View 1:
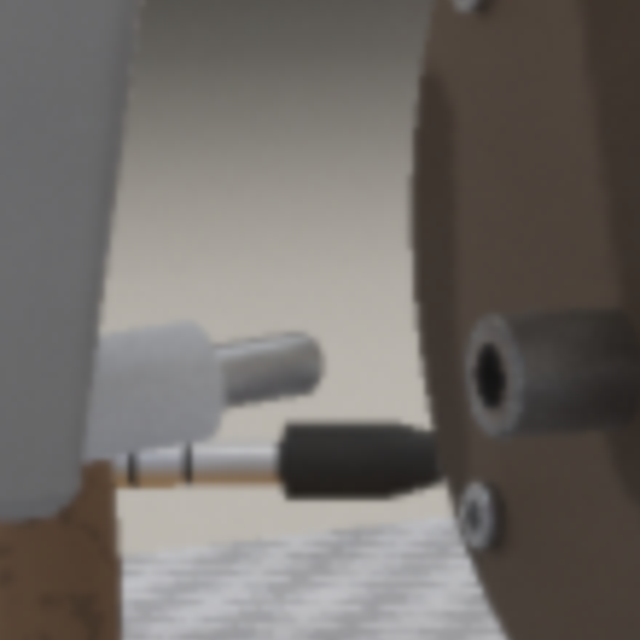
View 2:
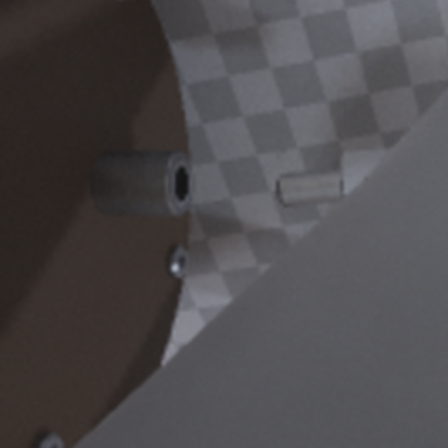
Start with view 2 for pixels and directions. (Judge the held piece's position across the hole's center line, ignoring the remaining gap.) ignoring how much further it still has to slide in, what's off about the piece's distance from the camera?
it's too close

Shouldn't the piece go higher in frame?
Yes

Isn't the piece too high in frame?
No

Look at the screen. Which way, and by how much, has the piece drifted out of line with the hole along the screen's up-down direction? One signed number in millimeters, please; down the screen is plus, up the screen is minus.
+1.2 mm

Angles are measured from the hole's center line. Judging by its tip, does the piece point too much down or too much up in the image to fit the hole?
down
